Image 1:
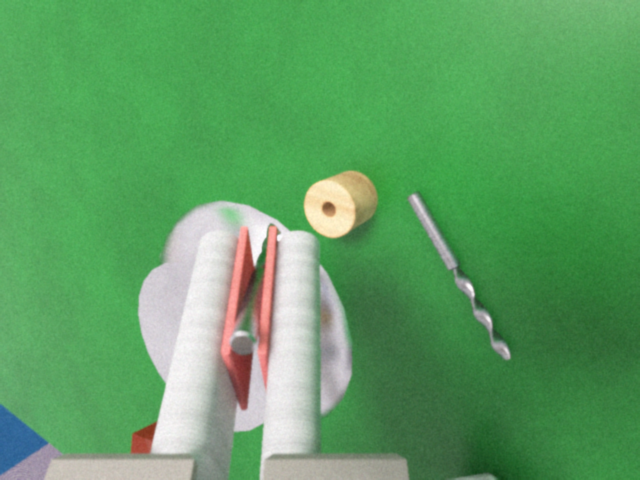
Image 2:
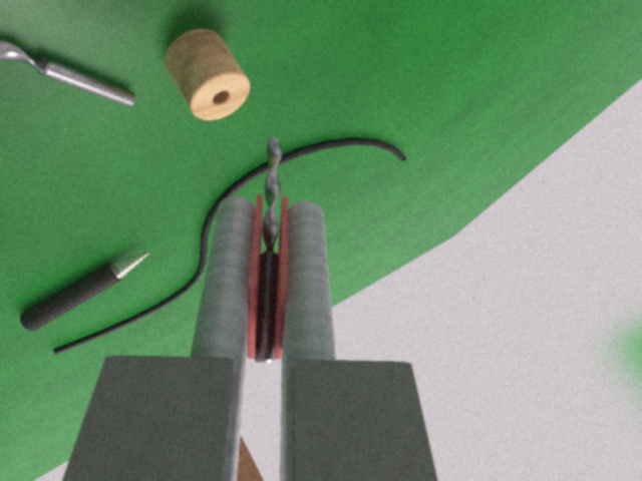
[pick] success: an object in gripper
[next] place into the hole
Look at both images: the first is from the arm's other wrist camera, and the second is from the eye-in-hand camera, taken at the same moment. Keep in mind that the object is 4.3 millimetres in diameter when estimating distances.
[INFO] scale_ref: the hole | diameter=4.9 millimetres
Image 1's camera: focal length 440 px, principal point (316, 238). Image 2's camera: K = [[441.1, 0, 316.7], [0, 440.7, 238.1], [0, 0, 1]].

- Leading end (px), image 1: (274, 229)
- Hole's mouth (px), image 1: (328, 209)
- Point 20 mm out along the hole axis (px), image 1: (290, 229)
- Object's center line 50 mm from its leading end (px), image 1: (248, 323)
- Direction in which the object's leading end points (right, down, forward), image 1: [0.00, -0.34, 0.94]
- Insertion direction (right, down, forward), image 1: [0.53, -0.30, 0.79]
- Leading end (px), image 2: (275, 140)
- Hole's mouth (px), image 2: (221, 98)
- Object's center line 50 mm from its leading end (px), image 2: (265, 333)
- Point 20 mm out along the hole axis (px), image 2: (257, 155)
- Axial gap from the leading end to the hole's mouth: 19 mm
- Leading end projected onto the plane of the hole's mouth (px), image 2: (241, 86)
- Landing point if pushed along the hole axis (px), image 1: (311, 211)
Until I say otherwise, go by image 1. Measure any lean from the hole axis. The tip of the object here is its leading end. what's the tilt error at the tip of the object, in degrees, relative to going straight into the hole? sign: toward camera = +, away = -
-29°
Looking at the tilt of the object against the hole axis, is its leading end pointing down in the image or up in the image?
Up
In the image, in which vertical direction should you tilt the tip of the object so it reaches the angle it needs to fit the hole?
Down
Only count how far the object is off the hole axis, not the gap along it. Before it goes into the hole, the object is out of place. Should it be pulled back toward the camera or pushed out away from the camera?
Pulled back
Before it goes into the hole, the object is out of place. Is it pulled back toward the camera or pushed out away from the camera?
Pushed out
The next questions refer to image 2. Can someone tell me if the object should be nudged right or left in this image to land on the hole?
It should be nudged left.
